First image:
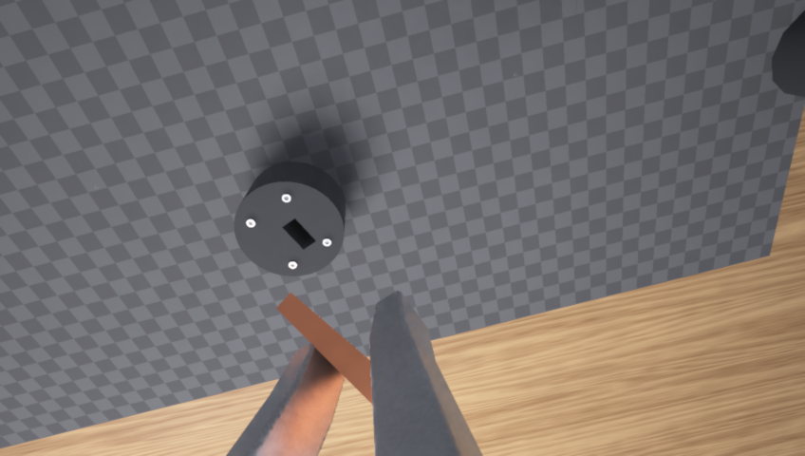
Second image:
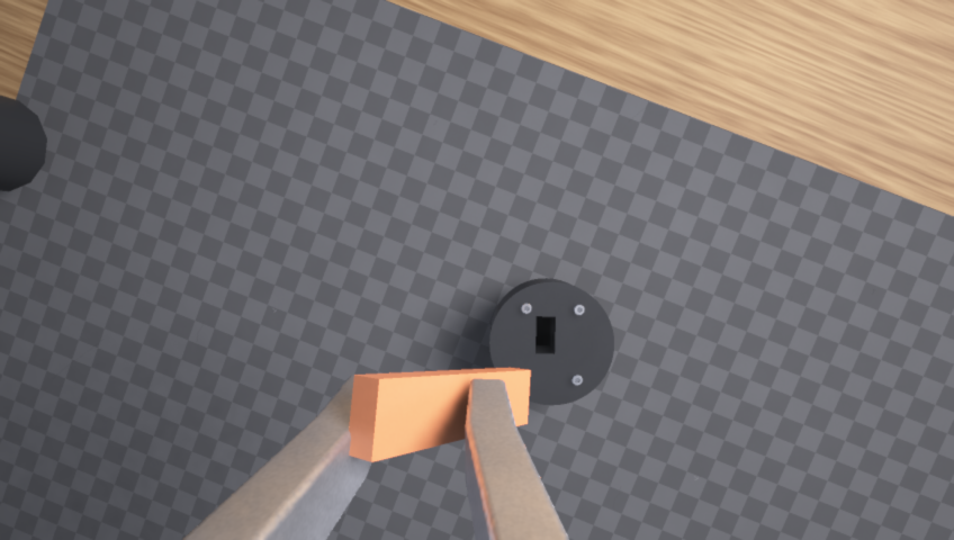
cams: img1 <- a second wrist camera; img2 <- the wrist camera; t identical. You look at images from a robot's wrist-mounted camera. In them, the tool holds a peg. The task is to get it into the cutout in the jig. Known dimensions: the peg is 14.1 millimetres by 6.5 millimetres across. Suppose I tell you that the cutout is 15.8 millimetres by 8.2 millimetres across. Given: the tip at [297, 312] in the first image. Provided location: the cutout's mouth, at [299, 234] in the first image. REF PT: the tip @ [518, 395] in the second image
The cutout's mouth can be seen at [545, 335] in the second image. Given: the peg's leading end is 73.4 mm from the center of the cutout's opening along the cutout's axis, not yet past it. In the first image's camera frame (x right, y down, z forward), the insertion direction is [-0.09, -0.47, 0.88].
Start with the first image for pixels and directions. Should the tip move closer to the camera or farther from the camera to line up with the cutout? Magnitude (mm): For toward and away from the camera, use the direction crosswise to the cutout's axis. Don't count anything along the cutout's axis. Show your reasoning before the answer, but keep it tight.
Tip at [297, 312], cutout at [299, 234]
Gap along the axis ≈ 73.4 mm
Pushed straight in, it lands at [317, 212]
Its miss has a component of 25.0 px closer to the camera
Scale that way ≈ 1.83 px/mm
Offset = 25.0 / 1.83 = 13.7 mm
=> Farther, 13.7 mm
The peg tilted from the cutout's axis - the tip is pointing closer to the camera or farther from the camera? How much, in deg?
Farther, 20 degrees
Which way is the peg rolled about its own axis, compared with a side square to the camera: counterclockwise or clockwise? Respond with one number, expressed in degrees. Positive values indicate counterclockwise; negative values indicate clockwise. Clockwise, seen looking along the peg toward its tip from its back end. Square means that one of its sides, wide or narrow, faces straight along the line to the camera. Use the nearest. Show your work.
Across its tip, its midline runs from [290, 320] to [304, 304]
Square to the camera, that would run from [290, 319] to [305, 304]
So it's rolled about 2° counterclockwise
=> 2
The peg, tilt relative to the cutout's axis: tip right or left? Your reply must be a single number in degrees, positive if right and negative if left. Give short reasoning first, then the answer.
Tip at [297, 312]
30 mm back along its center line: [344, 354]
If it were straight, that would be at [282, 387]
The difference has a component of 52.9 px right
At about 3.84 px/mm, that's 52.9 / 3.84 = 13.8 mm
Its back end leans asin(13.8 / 30) = 27° that way, so its tip points left
=> -27
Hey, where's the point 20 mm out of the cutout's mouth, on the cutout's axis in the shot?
[293, 255]
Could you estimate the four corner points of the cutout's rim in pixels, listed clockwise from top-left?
[281, 227], [295, 218], [316, 241], [303, 249]
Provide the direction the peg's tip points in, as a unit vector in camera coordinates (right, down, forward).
[-0.61, -0.23, 0.76]
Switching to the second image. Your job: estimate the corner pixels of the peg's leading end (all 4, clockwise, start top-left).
[509, 367], [530, 370], [527, 423], [506, 419]
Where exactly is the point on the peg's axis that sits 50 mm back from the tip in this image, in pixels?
[388, 413]
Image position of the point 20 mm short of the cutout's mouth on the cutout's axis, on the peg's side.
[550, 344]
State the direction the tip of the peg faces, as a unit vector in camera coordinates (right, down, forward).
[0.56, 0.14, 0.82]
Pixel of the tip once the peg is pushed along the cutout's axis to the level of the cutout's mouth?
[510, 343]
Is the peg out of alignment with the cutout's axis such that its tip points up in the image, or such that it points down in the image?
Down
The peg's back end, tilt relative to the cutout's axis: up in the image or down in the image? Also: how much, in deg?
Up, 10 degrees
